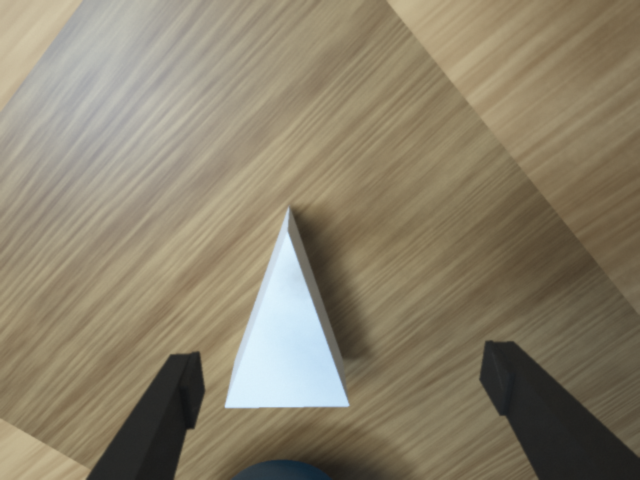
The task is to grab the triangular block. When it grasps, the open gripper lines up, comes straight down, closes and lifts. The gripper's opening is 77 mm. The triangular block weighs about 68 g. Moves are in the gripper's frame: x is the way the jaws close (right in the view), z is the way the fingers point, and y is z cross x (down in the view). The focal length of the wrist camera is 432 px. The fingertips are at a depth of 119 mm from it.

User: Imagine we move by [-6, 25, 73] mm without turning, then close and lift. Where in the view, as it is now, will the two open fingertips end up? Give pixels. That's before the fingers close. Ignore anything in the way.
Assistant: [230, 309] and [399, 303]

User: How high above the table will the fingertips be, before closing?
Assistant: 13 mm

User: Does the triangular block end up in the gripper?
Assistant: Yes.

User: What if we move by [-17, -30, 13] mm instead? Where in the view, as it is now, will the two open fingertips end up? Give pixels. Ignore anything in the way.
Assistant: [137, 253] and [416, 244]

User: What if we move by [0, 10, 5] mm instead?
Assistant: [210, 385] and [469, 375]

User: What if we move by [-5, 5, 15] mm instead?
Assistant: [199, 352] and [446, 343]

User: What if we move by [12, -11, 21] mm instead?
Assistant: [251, 294] and [497, 286]
